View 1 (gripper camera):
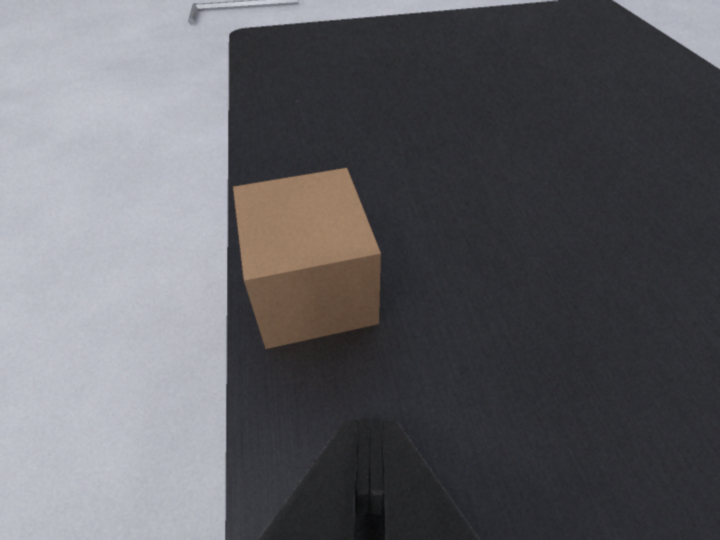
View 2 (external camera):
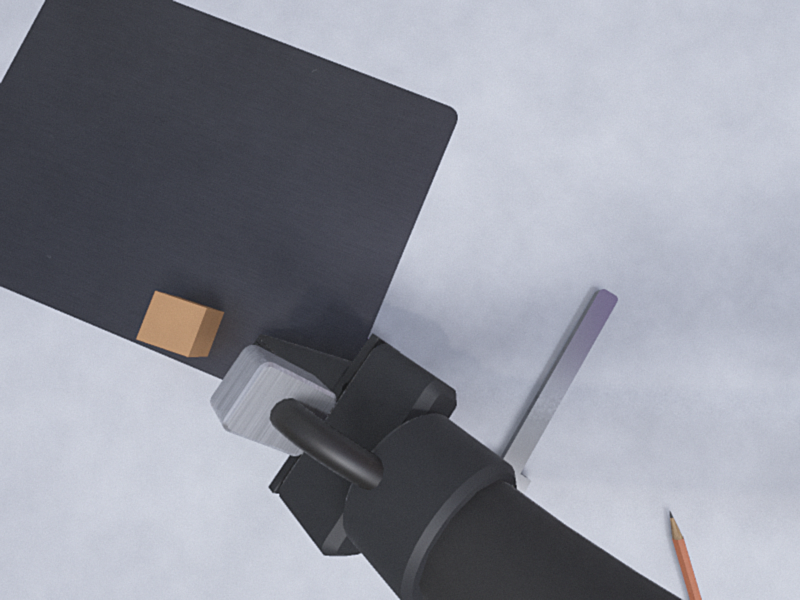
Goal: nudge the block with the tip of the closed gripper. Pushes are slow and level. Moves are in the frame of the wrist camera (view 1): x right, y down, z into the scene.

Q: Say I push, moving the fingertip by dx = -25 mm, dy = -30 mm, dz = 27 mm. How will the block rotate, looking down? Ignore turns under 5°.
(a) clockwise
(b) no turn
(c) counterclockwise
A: a

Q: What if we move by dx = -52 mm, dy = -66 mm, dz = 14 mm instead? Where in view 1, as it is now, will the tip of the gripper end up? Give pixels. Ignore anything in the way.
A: [166, 148]
